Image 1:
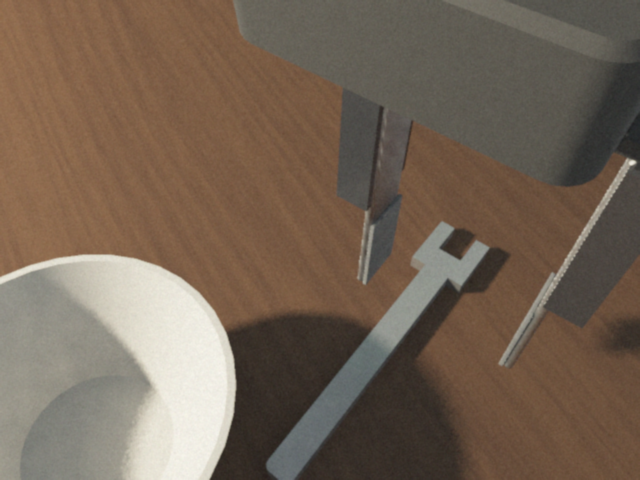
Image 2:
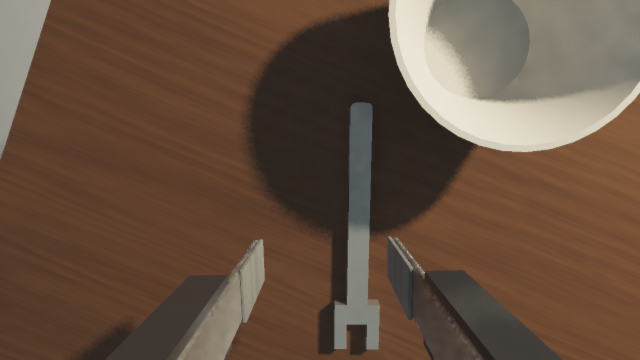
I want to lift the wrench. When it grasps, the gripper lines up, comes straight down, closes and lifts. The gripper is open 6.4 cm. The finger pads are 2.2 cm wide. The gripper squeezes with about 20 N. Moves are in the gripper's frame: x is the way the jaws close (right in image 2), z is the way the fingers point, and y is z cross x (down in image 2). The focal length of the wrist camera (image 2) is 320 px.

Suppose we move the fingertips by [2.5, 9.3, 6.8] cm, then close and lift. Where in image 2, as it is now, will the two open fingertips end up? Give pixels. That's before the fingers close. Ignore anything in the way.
[318, 343] and [402, 342]

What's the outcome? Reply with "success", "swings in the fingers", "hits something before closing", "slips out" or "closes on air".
success

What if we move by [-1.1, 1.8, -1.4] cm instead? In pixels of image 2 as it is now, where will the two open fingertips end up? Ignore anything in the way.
[237, 305] and [370, 303]

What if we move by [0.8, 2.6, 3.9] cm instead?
[289, 276] and [388, 274]
